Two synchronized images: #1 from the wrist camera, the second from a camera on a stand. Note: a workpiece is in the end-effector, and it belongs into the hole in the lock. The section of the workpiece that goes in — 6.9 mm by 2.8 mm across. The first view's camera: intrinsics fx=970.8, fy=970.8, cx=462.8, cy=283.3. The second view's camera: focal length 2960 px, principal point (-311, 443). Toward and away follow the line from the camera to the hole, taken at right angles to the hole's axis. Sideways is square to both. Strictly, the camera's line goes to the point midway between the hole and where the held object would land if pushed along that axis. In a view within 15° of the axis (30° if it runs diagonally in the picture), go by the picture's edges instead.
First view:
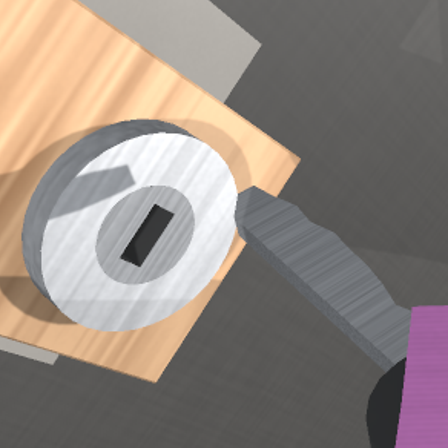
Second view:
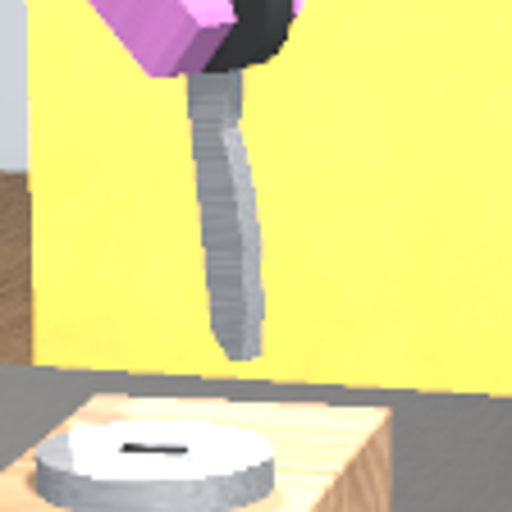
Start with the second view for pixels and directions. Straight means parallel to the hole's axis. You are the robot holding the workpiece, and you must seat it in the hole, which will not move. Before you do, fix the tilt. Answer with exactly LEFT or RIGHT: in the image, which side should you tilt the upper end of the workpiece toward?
RIGHT

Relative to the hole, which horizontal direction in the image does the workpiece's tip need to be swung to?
Left

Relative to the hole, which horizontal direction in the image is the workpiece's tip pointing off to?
Right

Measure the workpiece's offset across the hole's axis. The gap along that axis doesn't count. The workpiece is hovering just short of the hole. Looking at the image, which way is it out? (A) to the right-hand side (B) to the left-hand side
A

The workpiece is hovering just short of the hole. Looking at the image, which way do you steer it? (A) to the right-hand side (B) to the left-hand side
B

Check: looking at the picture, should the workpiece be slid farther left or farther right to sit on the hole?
Farther left

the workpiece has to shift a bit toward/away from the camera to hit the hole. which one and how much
away, 2.4 mm
